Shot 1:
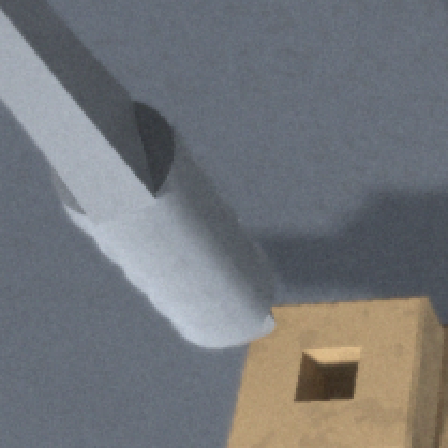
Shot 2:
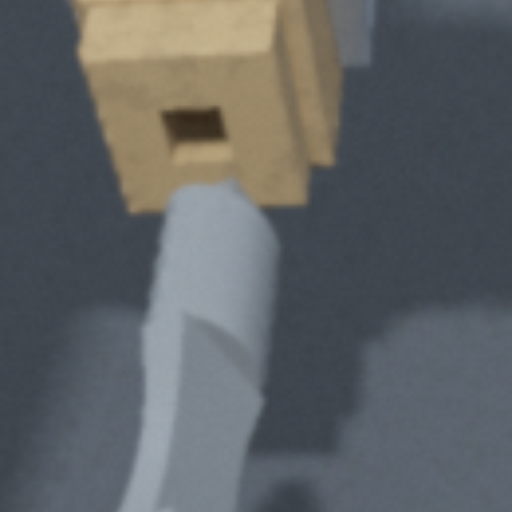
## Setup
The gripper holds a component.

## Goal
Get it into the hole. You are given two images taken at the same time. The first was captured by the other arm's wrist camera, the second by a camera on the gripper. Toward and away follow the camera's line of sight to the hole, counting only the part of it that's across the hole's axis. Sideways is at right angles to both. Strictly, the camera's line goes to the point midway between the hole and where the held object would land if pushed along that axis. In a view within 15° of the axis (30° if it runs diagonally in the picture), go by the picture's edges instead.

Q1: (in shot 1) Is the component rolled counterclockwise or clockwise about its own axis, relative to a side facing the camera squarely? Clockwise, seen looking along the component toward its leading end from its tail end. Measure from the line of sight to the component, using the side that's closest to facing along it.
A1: Clockwise
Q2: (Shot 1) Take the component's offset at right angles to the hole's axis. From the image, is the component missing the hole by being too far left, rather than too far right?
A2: Yes
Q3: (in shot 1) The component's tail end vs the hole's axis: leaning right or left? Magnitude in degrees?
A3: 0 degrees
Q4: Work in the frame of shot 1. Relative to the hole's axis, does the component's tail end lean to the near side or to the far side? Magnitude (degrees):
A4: 0 degrees
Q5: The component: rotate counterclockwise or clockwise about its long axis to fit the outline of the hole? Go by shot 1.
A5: Clockwise
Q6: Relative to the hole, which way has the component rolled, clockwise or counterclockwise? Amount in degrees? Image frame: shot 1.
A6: 24 degrees counterclockwise
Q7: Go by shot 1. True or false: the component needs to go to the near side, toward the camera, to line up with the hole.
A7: True
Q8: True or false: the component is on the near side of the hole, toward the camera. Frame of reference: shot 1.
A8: False
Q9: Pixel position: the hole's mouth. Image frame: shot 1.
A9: [327, 374]
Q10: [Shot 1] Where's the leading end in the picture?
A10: [252, 327]
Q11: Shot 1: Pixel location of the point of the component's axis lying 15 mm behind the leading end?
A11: [136, 184]
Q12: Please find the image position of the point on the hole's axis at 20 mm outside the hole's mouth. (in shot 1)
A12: [200, 202]
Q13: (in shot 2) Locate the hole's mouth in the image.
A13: [196, 135]
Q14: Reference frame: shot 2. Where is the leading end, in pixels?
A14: [230, 193]
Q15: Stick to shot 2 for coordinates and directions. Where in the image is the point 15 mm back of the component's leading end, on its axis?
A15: [208, 339]
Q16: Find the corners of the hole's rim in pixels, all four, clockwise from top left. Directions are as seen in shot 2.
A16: [158, 110], [220, 106], [233, 159], [173, 163]
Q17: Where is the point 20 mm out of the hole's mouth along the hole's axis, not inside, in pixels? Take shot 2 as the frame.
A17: [164, 323]
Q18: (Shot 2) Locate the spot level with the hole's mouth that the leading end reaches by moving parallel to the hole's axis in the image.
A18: [238, 136]
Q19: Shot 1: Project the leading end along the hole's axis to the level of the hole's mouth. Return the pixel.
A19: [288, 372]
